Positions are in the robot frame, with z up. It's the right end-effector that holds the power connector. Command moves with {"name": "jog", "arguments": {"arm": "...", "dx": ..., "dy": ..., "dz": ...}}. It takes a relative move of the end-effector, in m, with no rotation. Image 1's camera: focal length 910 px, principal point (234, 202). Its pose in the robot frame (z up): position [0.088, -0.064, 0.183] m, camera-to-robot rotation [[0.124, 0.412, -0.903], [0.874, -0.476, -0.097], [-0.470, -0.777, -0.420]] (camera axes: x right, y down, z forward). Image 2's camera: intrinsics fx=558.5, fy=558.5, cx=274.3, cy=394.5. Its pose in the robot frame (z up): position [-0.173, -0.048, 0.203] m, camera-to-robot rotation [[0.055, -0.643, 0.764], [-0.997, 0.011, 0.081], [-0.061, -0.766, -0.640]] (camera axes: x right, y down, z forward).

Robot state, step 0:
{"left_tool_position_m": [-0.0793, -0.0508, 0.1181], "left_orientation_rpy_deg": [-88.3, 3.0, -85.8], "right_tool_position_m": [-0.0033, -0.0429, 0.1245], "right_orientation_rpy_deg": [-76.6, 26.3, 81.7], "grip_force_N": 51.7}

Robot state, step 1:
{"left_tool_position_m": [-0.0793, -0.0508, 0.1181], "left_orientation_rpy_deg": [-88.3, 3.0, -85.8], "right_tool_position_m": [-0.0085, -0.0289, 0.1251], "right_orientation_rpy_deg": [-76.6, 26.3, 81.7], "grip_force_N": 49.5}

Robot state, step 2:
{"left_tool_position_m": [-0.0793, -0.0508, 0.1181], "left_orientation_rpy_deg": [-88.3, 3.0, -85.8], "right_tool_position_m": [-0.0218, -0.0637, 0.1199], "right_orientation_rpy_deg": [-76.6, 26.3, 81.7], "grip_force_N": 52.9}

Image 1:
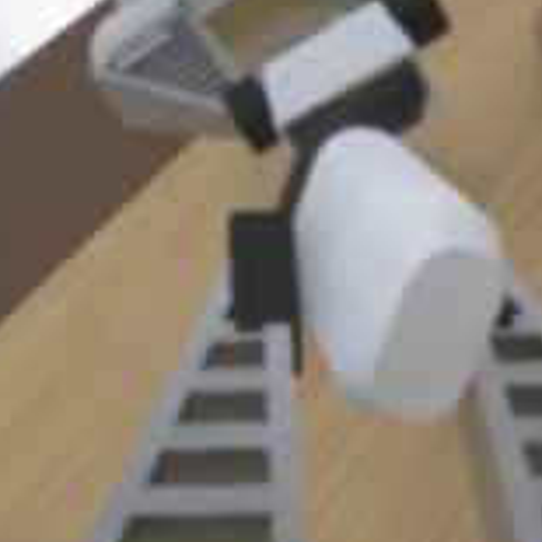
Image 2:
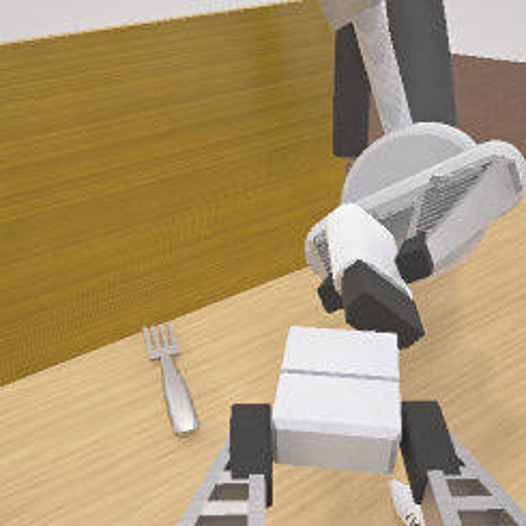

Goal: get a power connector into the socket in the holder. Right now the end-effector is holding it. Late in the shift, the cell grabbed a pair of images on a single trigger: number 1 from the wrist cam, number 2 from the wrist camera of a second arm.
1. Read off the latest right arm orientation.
[-76.6, 26.3, 81.7]
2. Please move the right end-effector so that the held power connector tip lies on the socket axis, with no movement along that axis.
{"name": "jog", "arguments": {"arm": "right", "dx": 0.0008, "dy": 0.0104, "dz": 0.0006}}
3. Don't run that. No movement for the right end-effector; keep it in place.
{"name": "jog", "arguments": {"arm": "right", "dx": 0.0000, "dy": 0.0000, "dz": 0.0000}}
